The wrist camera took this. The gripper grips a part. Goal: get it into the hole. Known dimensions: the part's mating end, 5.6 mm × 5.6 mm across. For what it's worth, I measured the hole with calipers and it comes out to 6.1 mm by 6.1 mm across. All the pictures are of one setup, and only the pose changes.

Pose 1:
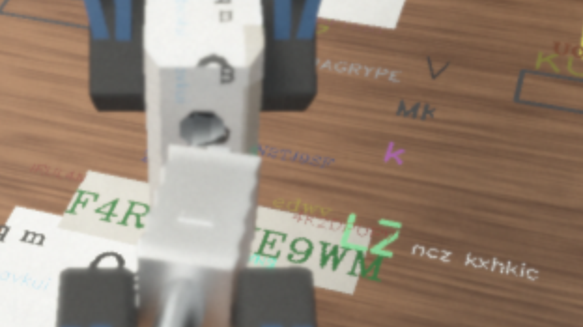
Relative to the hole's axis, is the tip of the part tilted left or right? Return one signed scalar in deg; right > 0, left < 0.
11
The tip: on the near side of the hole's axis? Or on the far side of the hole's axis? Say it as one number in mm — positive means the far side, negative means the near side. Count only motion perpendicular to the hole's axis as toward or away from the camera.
-1
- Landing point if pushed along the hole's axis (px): (219, 123)
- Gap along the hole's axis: 8 mm

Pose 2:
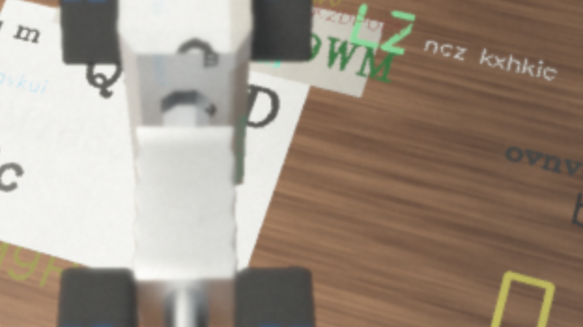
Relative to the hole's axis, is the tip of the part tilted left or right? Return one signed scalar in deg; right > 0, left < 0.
0
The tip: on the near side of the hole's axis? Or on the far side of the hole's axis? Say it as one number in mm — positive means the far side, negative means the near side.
0
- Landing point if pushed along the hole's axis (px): (186, 106)
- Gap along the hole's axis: 2 mm

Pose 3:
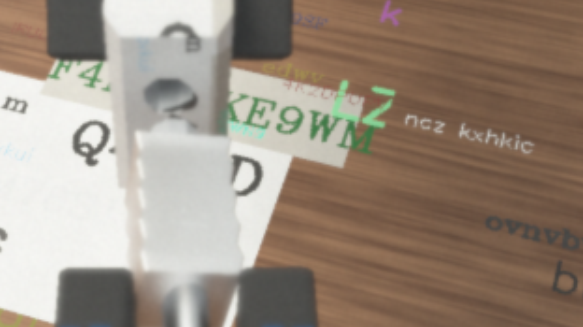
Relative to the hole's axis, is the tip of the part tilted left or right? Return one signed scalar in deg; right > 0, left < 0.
-3
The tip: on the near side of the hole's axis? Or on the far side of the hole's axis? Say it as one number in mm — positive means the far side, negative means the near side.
2
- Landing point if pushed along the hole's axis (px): (173, 107)
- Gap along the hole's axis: 4 mm

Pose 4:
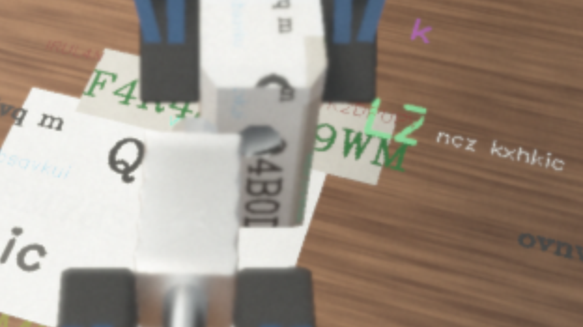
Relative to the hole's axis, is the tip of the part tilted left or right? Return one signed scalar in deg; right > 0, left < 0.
3
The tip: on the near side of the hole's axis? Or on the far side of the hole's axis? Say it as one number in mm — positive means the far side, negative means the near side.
-6
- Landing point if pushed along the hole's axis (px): (194, 113)
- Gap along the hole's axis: 3 mm

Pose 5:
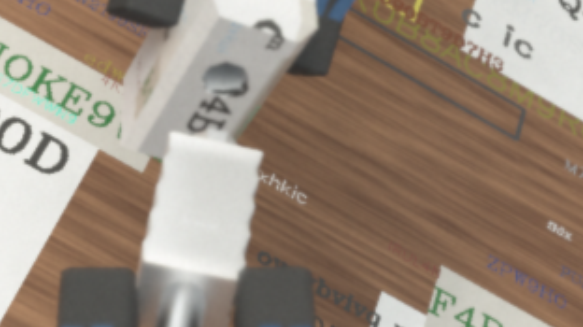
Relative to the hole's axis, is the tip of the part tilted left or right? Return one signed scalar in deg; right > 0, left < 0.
9
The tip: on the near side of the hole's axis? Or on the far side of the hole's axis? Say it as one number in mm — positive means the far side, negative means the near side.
-3
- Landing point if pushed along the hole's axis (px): (212, 62)
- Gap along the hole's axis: 15 mm

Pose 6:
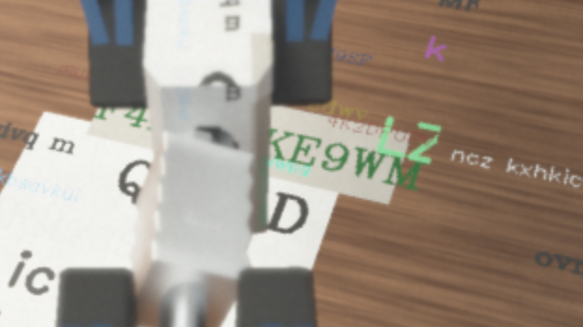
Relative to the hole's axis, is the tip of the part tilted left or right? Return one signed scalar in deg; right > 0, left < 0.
2
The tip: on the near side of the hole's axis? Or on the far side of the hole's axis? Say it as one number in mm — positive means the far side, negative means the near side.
0
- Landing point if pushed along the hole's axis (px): (195, 143)
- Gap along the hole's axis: 0 mm

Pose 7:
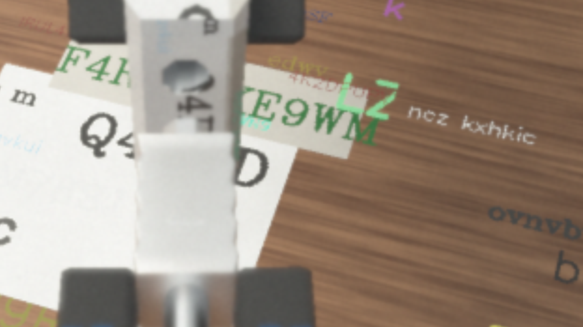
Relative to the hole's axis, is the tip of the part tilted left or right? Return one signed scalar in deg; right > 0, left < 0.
0
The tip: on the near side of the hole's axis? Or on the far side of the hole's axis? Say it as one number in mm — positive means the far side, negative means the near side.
0
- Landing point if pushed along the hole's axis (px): (185, 77)
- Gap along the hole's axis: 10 mm

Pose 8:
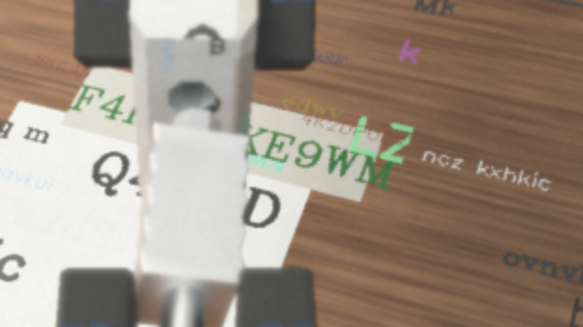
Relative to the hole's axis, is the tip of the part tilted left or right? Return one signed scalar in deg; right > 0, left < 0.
2
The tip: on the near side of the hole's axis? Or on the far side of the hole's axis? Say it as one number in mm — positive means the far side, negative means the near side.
-1
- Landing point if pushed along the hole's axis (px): (197, 90)
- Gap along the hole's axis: 6 mm
